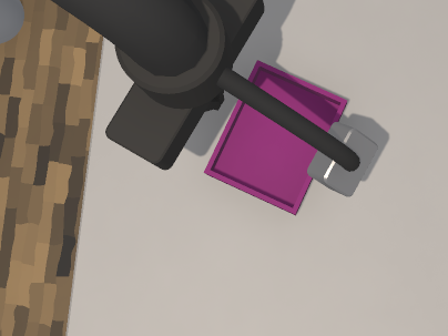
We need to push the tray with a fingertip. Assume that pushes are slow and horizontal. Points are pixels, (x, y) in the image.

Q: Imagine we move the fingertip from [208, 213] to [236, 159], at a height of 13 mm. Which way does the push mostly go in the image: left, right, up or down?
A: up

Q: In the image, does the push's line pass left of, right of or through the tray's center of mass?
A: Left of it

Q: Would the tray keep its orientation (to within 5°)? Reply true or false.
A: false
